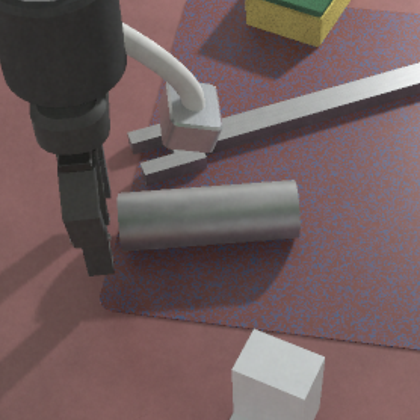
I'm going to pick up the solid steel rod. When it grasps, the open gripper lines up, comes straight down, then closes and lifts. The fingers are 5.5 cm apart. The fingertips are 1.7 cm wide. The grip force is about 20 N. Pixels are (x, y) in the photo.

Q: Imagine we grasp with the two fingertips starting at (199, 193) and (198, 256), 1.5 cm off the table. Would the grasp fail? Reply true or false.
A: false
